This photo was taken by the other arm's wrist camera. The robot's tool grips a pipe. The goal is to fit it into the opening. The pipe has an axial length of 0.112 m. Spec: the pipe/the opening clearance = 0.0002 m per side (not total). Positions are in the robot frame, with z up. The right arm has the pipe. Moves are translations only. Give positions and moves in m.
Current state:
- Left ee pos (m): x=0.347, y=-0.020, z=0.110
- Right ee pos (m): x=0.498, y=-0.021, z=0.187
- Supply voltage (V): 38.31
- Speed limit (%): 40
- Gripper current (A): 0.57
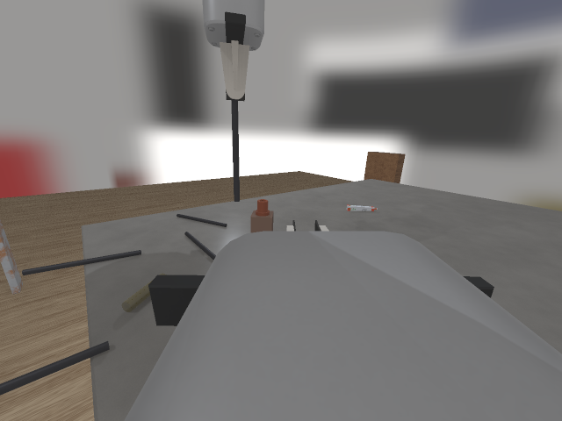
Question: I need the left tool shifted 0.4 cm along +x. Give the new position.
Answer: x=0.351, y=-0.020, z=0.110
